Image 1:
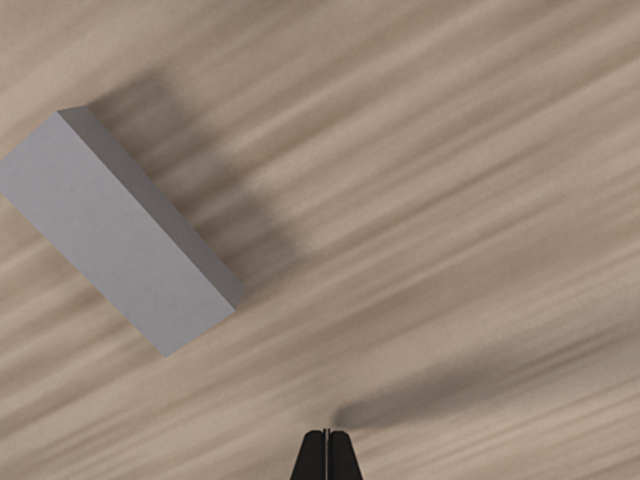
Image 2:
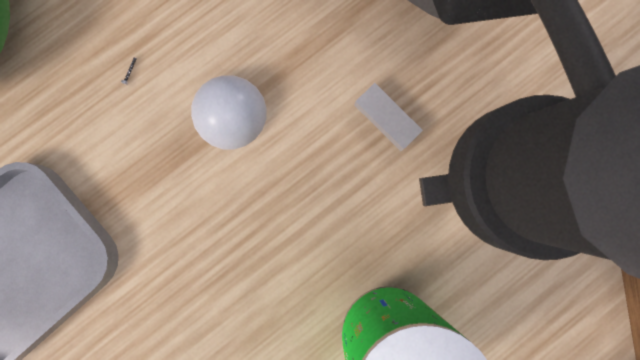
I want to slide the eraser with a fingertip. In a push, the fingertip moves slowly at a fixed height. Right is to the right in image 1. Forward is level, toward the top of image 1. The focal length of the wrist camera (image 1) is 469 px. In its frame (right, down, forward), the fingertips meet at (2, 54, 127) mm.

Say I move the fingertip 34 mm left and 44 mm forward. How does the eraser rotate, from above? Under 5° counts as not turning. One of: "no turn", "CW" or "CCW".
no turn

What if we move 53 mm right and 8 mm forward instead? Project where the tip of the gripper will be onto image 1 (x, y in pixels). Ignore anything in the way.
(526, 418)

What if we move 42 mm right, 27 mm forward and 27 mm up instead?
(541, 438)

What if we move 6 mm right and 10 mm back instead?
(349, 465)

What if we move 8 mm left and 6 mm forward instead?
(298, 421)
